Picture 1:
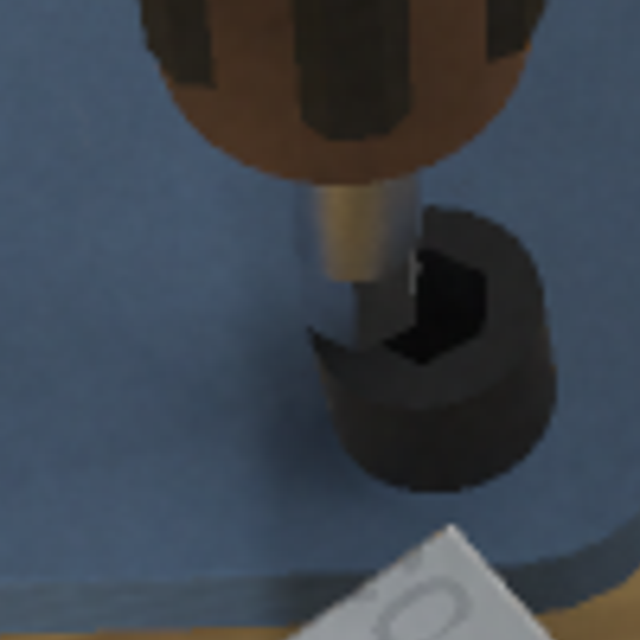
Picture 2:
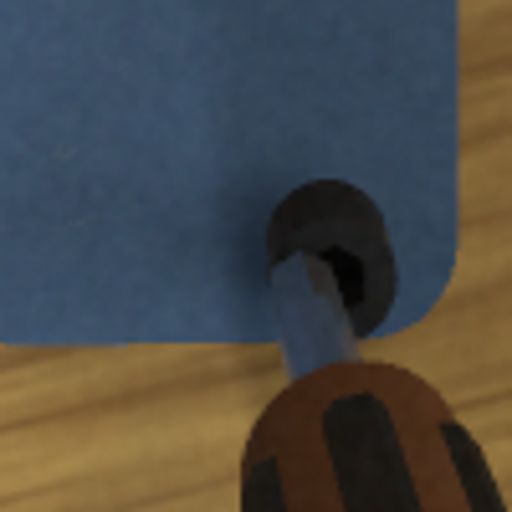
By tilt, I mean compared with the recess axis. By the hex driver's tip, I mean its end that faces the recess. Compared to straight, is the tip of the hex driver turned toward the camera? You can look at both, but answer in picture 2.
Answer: Yes

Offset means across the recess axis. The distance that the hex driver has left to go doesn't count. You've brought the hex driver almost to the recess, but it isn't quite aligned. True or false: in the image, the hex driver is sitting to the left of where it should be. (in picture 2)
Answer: True

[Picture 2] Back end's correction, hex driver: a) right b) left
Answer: b

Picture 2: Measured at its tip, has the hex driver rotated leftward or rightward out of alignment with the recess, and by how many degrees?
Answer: Leftward, 5°

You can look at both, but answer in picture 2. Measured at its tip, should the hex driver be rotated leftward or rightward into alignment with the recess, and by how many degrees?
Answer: Rightward, 5°

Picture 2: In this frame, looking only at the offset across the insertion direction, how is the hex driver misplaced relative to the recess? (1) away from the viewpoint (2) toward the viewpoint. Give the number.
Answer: 2

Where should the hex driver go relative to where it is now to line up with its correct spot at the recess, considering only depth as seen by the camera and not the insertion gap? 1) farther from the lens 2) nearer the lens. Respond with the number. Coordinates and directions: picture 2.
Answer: 1
